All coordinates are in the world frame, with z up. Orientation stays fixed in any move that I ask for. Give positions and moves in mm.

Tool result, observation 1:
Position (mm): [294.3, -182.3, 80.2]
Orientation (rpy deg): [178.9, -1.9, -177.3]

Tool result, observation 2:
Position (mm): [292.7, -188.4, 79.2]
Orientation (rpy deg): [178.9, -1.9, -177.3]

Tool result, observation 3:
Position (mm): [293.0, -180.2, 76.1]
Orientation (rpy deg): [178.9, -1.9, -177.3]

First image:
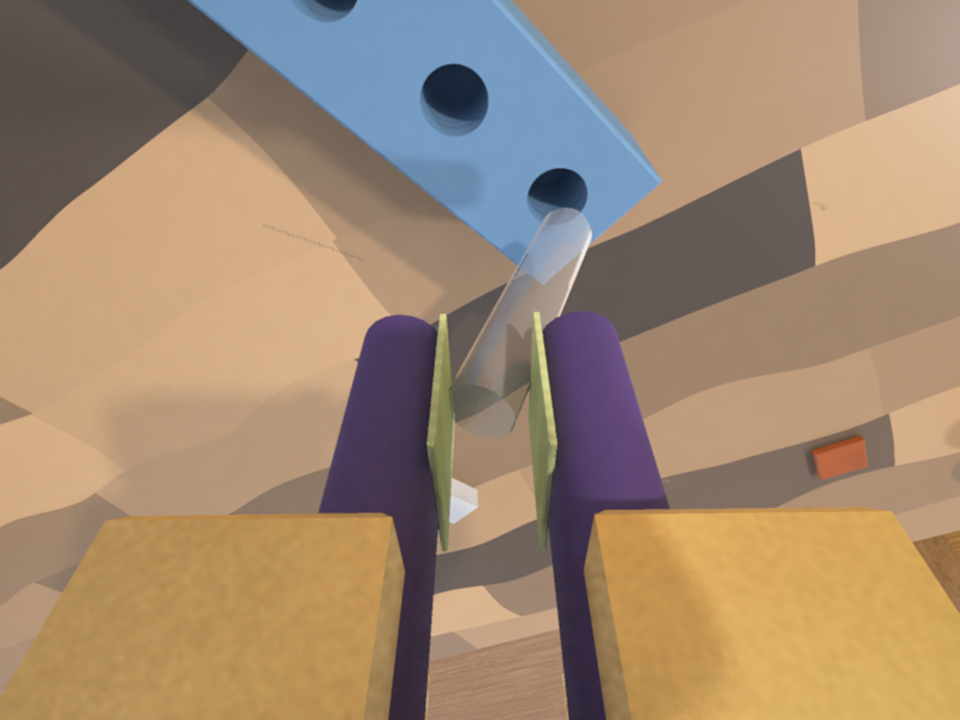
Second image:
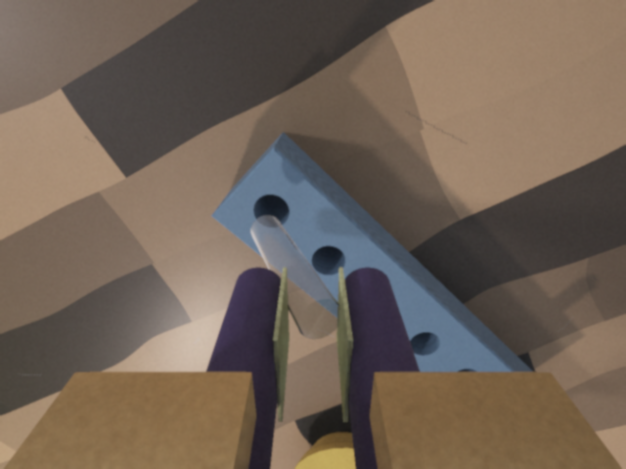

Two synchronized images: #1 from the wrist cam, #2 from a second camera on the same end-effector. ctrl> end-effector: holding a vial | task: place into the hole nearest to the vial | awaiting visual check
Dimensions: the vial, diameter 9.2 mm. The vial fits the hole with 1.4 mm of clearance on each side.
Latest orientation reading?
[178.9, -1.9, -177.3]

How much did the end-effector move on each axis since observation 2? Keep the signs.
[0.3, 8.2, -3.1]

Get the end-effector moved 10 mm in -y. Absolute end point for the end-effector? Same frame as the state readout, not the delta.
[293.0, -190.2, 76.1]
